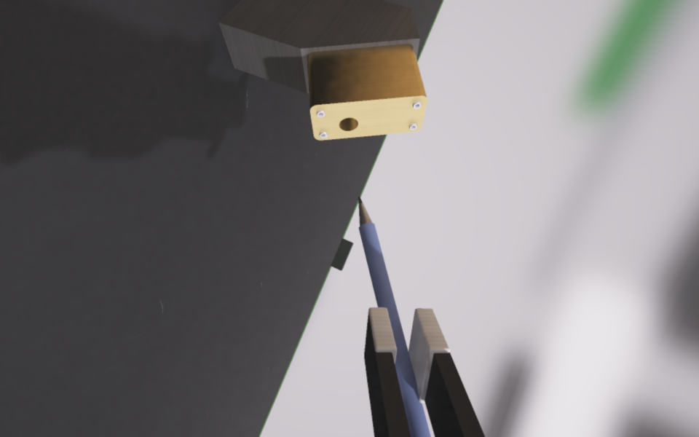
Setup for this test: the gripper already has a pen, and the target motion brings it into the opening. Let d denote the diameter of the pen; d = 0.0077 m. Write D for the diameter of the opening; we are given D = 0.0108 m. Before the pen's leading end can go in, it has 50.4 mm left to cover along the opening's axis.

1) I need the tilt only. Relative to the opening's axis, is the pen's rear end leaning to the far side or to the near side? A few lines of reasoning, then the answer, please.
Leading end at (359, 196)
50 mm back along its center line: (384, 297)
If it were straight, that would be at (372, 297)
The difference has a component of 1.7 px to the far side
At about 0.69 px/mm, that's 1.7 / 0.69 = 2.5 mm
Its rear end leans asin(2.5 / 50) = 3° that way, so its leading end points to the near side
Answer: far side

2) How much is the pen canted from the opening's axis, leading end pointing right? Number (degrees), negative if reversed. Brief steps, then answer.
Leading end at (359, 196)
50 mm back along its center line: (384, 297)
If it were straight, that would be at (372, 297)
The difference has a component of 12.6 px right
At about 2.37 px/mm, that's 12.6 / 2.37 = 5.3 mm
Its rear end leans asin(5.3 / 50) = 6° that way, so its leading end points left
Answer: -6

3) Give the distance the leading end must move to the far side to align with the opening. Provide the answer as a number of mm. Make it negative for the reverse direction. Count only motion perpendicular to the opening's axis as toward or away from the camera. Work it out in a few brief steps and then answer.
Leading end at (359, 196), opening at (348, 124)
Gap along the axis ≈ 50.4 mm
Pushed straight in, it lands at (349, 118)
Its miss has a component of 5.5 px to the near side
Scale that way ≈ 1.26 px/mm
Offset = 5.5 / 1.26 = 4.4 mm
Answer: +4.4

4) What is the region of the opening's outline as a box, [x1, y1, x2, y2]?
[339, 117, 358, 131]

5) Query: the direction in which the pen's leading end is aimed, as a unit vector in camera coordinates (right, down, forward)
[-0.20, -0.87, 0.44]
